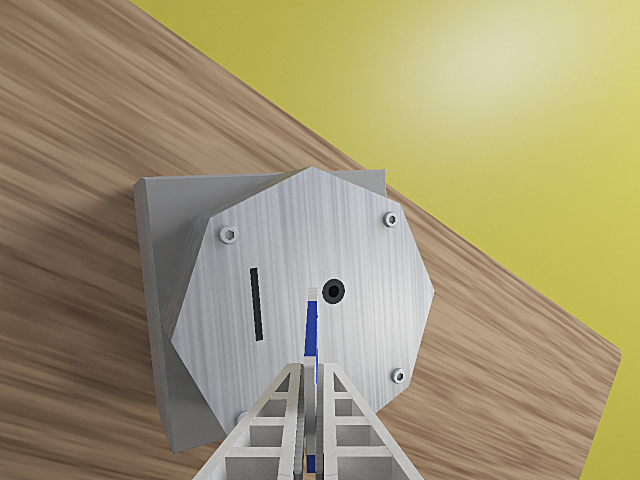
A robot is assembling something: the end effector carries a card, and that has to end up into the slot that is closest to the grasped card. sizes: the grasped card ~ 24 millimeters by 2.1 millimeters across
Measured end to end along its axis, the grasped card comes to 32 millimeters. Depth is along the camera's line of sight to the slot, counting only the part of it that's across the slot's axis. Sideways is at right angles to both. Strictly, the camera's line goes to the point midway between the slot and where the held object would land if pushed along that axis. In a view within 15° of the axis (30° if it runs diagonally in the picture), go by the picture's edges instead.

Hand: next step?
Swing the card's rear end 27° up in the image and 14° away from the camera, pivoting on its leading end. Shift the card 1 mm down in the image and 1 mm toward the camera. Then guide it straight in.
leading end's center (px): [313, 330]
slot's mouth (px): [256, 304]
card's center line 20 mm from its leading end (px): [312, 381]
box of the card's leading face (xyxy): [308, 286, 318, 371]
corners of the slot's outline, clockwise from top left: [249, 268], [257, 267], [263, 339], [255, 341]
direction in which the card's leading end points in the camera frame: [0.00, -0.34, 0.94]
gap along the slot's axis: 40 mm
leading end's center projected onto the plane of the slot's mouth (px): [260, 302]
